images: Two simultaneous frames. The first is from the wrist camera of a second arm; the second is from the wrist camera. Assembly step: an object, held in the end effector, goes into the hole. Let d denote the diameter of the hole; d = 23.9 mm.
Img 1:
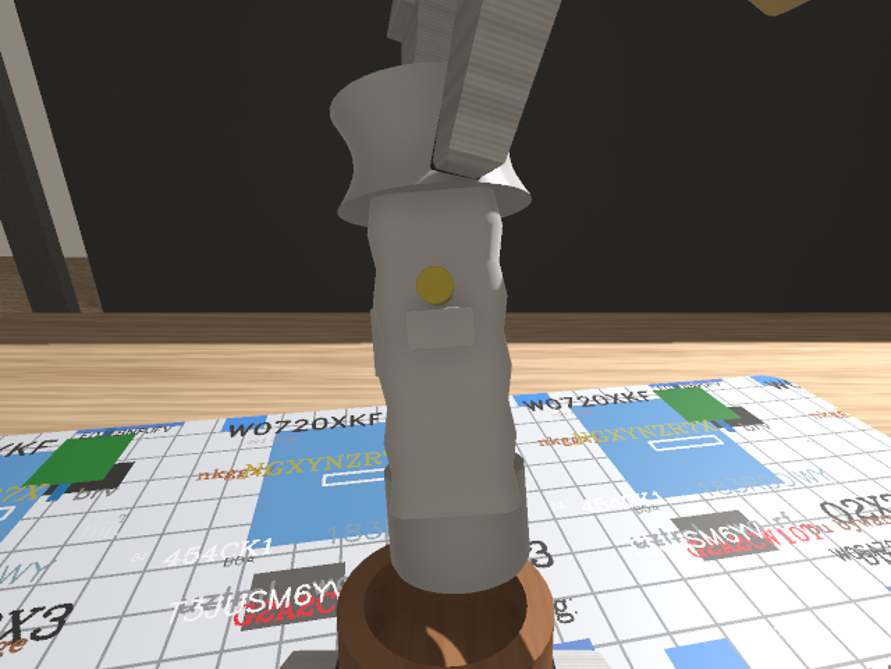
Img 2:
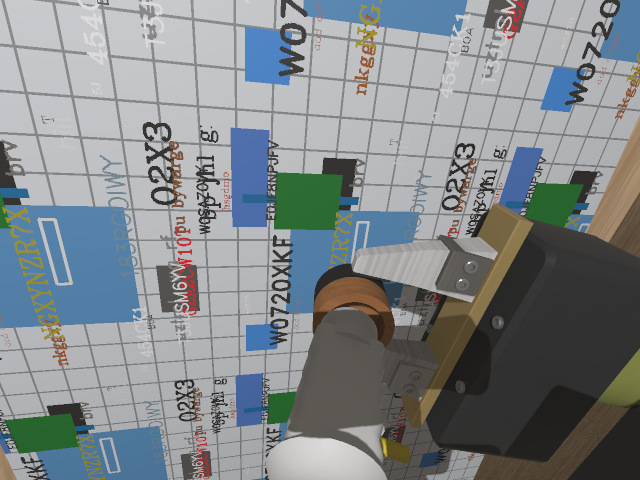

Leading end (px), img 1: (460, 555)
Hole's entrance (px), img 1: (445, 595)
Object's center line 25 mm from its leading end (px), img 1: (448, 392)
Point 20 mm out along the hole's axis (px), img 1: (445, 470)
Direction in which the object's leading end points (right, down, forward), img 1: [0.07, 1.00, 0.03]
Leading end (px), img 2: (348, 329)
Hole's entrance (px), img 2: (353, 328)
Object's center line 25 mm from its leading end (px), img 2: (340, 383)
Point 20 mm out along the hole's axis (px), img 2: (358, 366)
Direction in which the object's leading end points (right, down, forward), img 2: [0.18, -0.42, 0.89]
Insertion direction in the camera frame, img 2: [0.01, -0.39, 0.92]
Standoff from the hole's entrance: 5 mm
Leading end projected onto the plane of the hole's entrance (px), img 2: (347, 321)
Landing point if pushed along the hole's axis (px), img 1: (460, 581)
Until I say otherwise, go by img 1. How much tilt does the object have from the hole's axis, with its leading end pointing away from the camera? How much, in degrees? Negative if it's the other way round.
-8.6
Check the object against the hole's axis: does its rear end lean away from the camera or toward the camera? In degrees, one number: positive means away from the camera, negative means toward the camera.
+8.6
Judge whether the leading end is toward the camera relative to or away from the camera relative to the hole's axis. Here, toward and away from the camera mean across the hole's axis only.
Away
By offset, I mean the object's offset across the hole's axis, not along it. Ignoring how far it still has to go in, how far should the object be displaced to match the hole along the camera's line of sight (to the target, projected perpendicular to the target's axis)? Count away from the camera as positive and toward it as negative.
-3 mm
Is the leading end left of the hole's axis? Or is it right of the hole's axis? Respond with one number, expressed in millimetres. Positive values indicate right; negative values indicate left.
+2
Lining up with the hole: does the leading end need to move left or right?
Left
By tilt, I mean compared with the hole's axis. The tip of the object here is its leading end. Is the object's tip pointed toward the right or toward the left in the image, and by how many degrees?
Toward the right, 4.4°
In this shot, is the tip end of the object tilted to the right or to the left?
It's tilted to the right.
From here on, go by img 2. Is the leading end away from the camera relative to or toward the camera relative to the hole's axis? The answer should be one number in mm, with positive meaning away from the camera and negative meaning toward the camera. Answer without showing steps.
-3
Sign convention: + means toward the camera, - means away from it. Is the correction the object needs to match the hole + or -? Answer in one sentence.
The correction is -.
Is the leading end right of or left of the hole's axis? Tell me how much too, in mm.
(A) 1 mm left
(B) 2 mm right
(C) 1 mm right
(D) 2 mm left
D
